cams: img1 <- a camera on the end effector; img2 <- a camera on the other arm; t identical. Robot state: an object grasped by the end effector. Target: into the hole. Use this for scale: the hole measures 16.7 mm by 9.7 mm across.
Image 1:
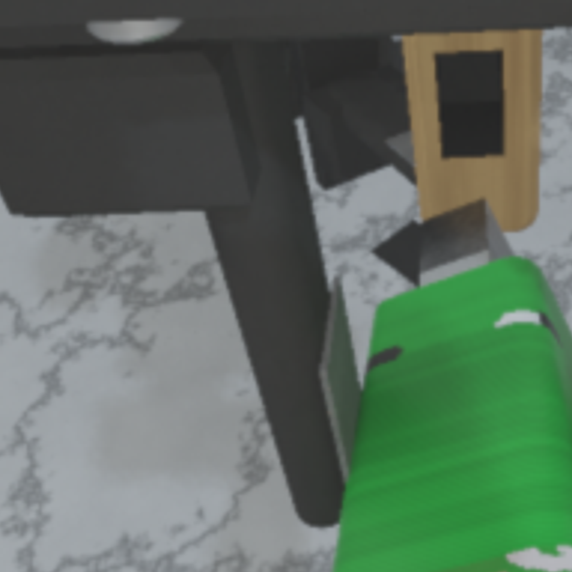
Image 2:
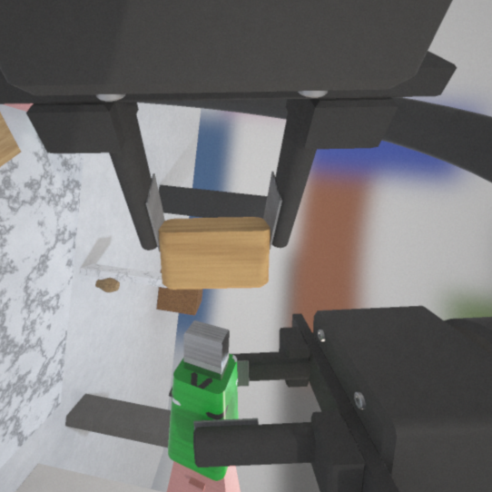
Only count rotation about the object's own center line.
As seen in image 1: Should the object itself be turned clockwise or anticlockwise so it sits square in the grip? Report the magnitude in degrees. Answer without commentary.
21.4° clockwise

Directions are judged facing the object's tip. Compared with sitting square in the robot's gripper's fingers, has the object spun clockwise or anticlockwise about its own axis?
clockwise

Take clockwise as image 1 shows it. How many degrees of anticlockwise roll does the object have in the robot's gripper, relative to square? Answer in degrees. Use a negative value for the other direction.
21.4
